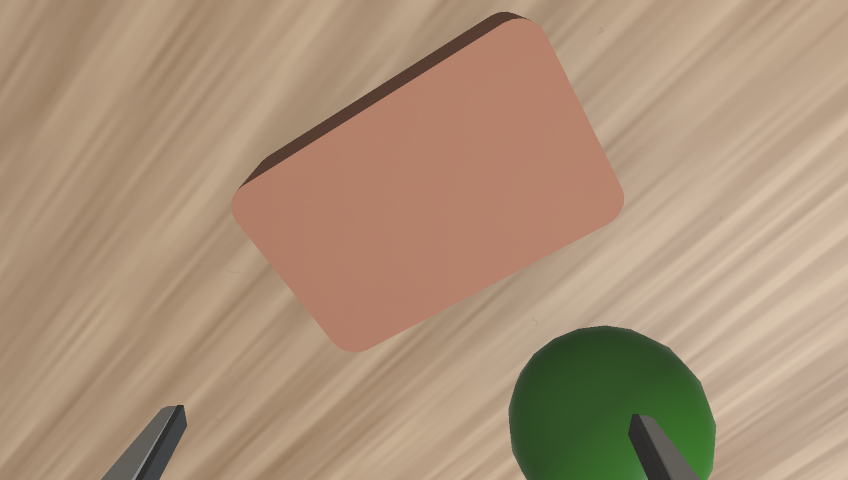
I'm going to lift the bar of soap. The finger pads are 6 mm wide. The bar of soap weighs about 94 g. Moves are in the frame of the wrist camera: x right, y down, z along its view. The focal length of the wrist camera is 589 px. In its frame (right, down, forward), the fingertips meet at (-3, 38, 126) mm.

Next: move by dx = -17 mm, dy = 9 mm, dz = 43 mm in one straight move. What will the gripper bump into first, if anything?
The ball

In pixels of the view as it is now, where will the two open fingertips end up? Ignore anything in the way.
(188, 400) and (519, 407)

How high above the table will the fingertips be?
26 mm
